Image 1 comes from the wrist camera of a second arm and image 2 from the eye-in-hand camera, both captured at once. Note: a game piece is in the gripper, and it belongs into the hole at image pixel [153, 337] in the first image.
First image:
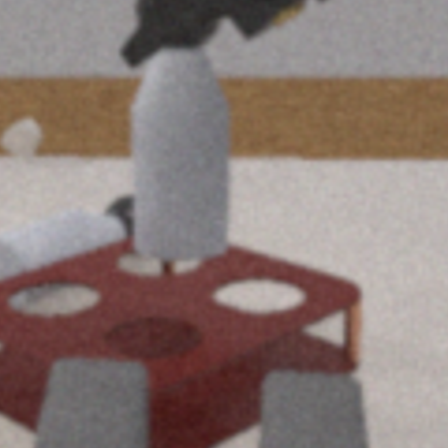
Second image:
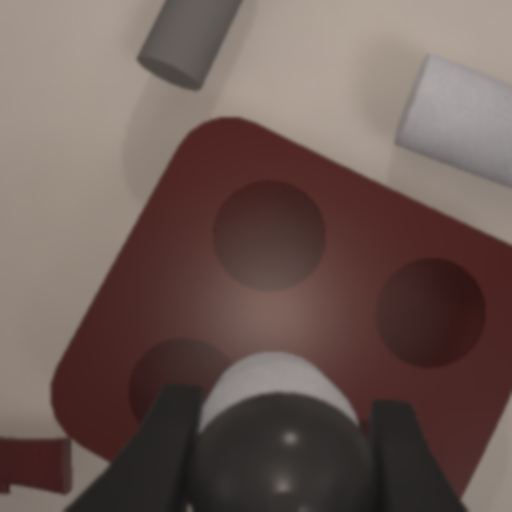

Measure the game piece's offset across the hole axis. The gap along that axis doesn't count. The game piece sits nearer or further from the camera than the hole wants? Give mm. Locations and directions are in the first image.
Further, 17.6 mm.
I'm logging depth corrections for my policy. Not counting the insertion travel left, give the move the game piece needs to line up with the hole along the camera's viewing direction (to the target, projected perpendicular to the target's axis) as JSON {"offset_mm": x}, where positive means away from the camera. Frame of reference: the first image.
{"offset_mm": -17.6}
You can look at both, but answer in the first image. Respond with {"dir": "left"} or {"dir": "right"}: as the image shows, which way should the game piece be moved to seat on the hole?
{"dir": "left"}
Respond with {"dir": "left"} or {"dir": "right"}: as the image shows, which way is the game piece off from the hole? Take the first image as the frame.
{"dir": "right"}
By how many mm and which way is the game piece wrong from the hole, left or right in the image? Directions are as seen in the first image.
7.9 mm right
